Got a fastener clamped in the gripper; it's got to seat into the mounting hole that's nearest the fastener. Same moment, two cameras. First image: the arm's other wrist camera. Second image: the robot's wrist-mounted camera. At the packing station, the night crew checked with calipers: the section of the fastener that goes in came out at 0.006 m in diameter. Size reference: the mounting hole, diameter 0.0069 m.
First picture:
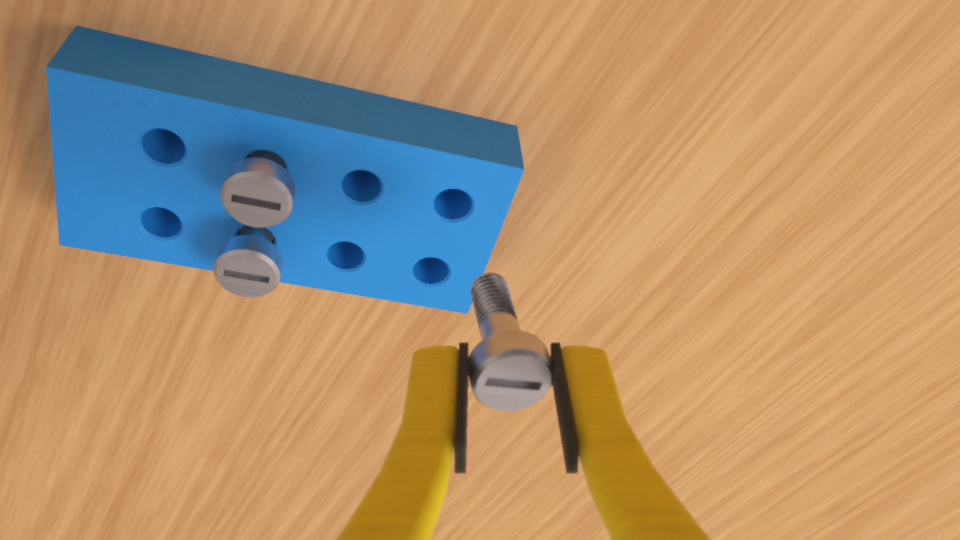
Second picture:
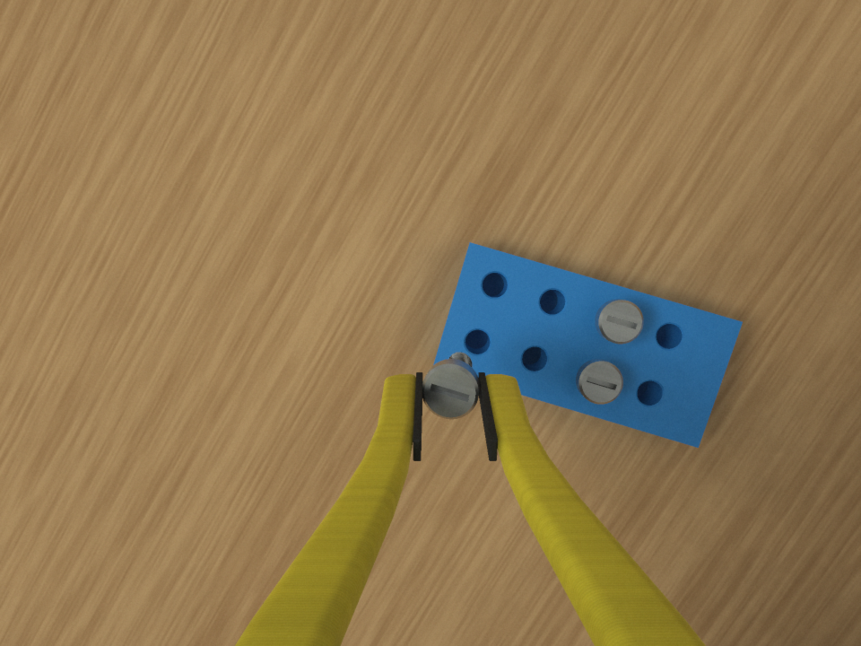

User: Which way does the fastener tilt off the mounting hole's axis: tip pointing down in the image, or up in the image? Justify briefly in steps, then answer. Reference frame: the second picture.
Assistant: Tip at [459, 363]
20 mm back along its center line: [450, 390]
If it were straight, that would be at [460, 380]
The difference has a component of 10.2 px down in the image
At about 4.98 px/mm, that's 10.2 / 4.98 = 2.0 mm
Its back end leans asin(2.0 / 20) = 6° that way, so its tip points up in the image
Answer: Up

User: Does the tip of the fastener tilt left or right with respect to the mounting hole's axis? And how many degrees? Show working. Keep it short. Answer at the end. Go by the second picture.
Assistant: Tip at [459, 363]
20 mm back along its center line: [450, 390]
If it were straight, that would be at [460, 380]
The difference has a component of 9.5 px left
At about 5.05 px/mm, that's 9.5 / 5.05 = 1.9 mm
Its back end leans asin(1.9 / 20) = 5° that way, so its tip points right
Answer: Right, 5°

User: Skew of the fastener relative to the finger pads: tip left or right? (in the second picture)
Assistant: Right

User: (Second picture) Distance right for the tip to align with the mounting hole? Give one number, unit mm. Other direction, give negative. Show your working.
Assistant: Tip at [459, 363], mounting hole at [477, 342]
Gap along the axis ≈ 24.0 mm
Pushed straight in, it lands at [459, 350]
Its miss has a component of 17.7 px left
Scale that way ≈ 3.59 px/mm
Offset = 17.7 / 3.59 = 4.9 mm
Answer: 4.9
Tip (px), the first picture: [488, 286]
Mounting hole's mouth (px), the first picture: [452, 205]
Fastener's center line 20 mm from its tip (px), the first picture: [511, 375]
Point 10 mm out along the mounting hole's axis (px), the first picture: [454, 241]
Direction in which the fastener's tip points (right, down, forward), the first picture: [-0.15, -0.58, 0.80]
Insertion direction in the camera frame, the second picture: [0.05, -0.08, 0.99]
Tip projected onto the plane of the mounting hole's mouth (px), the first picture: [480, 194]
